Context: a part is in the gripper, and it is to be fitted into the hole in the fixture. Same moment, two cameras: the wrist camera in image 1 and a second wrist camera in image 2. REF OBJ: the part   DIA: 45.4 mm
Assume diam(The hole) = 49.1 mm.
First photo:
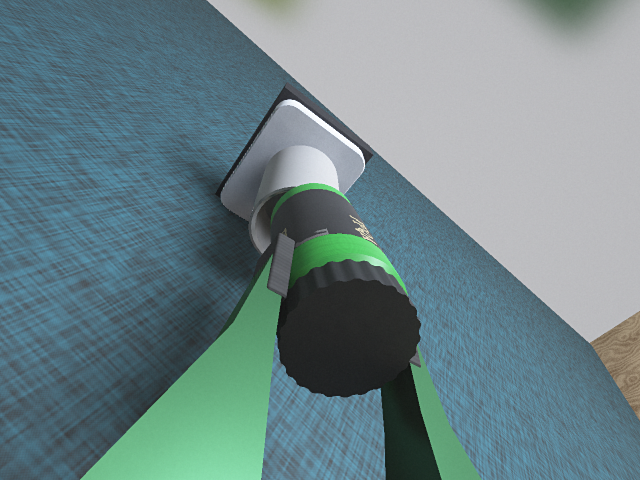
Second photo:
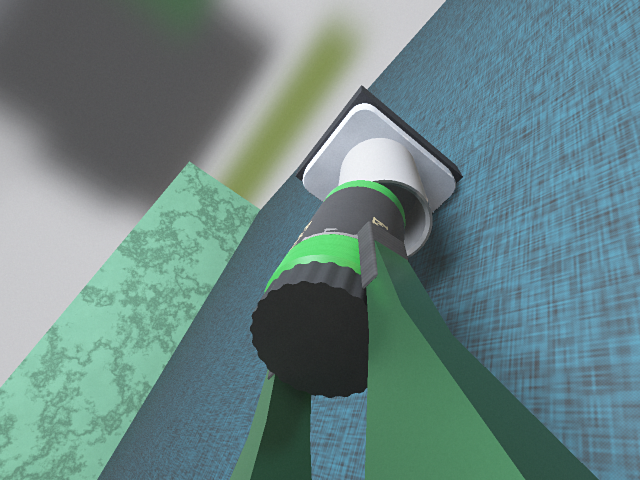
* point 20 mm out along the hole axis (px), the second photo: [384, 243]
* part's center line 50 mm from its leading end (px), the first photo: [326, 265]
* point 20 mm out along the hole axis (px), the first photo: [294, 249]
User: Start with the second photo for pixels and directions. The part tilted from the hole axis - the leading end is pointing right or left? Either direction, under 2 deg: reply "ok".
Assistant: right
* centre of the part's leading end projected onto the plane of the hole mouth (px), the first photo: [312, 212]
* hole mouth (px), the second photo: [382, 225]
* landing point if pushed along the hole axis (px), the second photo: [362, 209]
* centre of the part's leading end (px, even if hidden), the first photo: [312, 223]
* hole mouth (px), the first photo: [296, 230]
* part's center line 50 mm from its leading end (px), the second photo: [346, 264]
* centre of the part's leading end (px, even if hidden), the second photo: [362, 220]
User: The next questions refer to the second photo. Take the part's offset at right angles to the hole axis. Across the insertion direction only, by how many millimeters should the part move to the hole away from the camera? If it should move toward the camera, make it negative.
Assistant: +11.1 mm
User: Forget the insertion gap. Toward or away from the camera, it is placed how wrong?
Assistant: Too much toward the camera
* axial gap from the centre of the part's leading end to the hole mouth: 13.0 mm
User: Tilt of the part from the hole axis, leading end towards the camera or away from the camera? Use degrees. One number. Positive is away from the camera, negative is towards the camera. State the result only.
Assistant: +8
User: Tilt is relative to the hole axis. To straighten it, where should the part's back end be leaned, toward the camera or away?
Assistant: It should be leaned away from the camera.
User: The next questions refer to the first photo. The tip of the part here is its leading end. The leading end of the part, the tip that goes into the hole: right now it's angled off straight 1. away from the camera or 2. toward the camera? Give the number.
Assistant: 1
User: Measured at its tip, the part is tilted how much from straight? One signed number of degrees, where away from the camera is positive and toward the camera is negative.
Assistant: +9°
